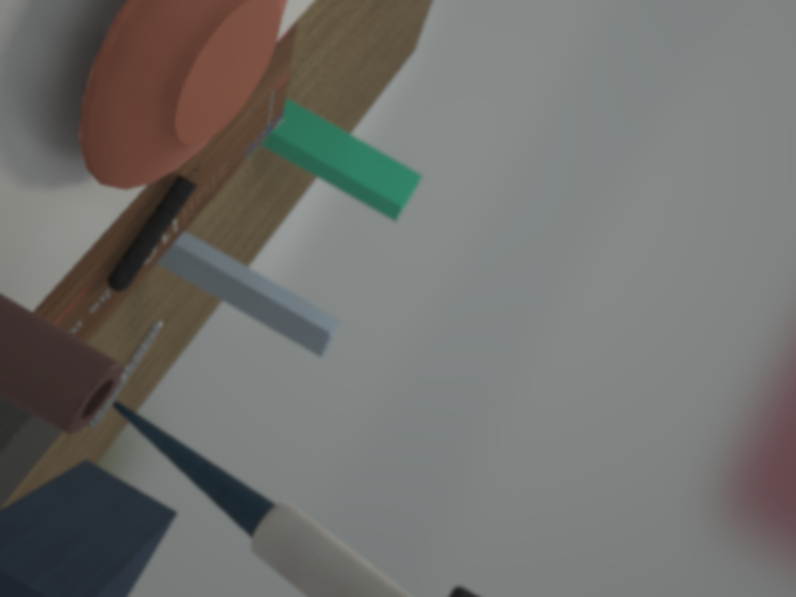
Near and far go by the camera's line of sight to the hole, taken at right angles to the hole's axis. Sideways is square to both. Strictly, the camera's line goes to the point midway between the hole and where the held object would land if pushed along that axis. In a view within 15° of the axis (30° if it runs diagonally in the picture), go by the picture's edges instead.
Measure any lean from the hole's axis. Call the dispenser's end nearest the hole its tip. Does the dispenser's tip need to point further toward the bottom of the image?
Yes
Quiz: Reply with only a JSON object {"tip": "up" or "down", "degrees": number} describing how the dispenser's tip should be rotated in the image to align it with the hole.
{"tip": "down", "degrees": 6}
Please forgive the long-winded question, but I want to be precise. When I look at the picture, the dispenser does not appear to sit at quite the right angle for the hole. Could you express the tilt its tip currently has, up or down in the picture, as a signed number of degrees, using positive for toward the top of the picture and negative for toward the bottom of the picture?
+6°
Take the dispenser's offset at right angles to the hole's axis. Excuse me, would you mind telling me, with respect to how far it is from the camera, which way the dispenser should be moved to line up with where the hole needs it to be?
Nearer the camera
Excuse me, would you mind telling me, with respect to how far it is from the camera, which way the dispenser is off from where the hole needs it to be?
Too far from the camera
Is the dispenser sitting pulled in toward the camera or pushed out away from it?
Pushed out away from the camera, 2 mm.
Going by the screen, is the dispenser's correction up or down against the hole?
The correction is down on the screen.
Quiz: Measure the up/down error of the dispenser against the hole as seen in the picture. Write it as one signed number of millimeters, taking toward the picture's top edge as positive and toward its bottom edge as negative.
+1 mm
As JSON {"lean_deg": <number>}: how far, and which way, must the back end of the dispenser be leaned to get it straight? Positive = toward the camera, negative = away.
{"lean_deg": -13}
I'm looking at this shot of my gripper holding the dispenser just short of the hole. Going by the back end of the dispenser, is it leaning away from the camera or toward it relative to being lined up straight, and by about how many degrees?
Toward the camera, 13°
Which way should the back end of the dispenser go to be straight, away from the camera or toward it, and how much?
Away from the camera, 13 degrees.
